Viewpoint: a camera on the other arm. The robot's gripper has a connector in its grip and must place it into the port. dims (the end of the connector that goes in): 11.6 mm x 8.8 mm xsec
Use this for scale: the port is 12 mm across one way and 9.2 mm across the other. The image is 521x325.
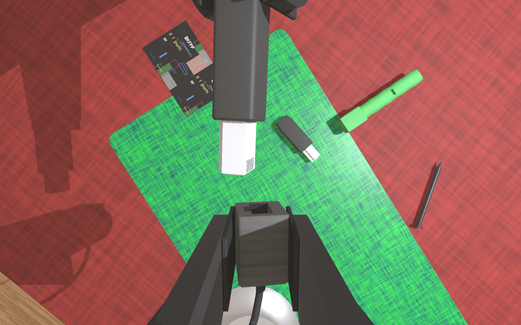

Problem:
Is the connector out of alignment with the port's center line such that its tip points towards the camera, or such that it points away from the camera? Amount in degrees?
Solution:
0°
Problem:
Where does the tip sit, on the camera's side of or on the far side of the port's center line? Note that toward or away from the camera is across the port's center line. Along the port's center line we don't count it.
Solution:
Camera's side
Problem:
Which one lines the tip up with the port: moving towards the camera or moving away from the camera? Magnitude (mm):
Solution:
Away, 12.6 mm
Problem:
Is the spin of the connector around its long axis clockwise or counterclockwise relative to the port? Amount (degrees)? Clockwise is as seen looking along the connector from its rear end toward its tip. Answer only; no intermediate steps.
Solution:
Clockwise, 21°
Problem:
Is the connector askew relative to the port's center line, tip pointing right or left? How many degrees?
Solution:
Left, 3°
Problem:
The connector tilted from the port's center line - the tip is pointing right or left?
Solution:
Left
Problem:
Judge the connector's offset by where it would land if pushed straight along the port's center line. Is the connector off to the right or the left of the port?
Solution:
It's off to the left.
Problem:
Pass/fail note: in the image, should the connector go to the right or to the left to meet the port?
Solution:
To the right
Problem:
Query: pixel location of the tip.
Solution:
(239, 171)
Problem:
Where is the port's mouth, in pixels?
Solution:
(260, 208)
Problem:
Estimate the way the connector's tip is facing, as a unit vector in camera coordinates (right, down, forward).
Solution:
[-0.04, 0.99, 0.15]
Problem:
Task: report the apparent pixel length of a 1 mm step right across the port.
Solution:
2.9
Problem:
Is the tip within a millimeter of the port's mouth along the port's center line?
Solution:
No
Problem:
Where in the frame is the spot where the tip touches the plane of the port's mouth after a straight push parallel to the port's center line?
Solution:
(239, 220)
